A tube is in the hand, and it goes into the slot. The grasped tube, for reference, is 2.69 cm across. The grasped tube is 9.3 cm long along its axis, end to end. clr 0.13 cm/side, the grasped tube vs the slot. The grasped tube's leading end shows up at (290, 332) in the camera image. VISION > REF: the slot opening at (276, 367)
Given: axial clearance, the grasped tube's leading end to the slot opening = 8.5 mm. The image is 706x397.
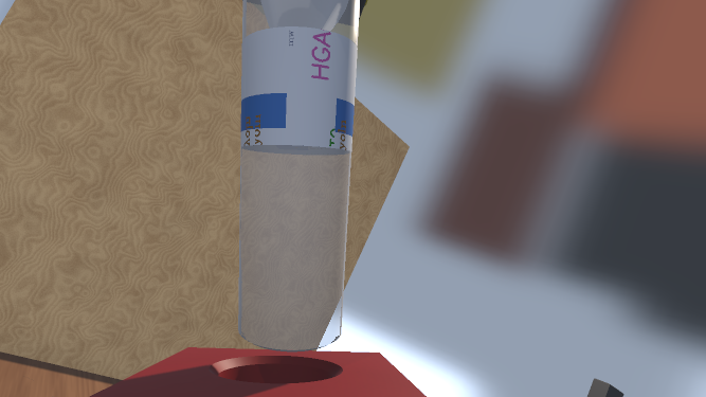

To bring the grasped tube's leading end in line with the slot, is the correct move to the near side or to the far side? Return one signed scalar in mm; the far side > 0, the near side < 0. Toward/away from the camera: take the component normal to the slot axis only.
-2.6
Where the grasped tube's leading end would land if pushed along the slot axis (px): (289, 365)
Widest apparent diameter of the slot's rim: 117 px
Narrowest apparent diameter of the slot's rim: 24 px
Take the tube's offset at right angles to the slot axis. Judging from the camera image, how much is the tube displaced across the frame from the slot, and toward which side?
3.1 mm toward the right
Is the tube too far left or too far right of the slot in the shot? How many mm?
Right, 3.1 mm
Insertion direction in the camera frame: [-0.03, 0.99, -0.11]
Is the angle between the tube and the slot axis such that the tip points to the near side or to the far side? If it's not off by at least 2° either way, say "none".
Far side
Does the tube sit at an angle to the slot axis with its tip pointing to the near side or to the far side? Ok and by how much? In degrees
Far side, 15°
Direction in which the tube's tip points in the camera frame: [-0.04, 0.99, 0.15]
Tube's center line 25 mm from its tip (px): (293, 237)
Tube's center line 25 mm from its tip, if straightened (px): (292, 237)
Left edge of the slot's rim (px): (218, 366)
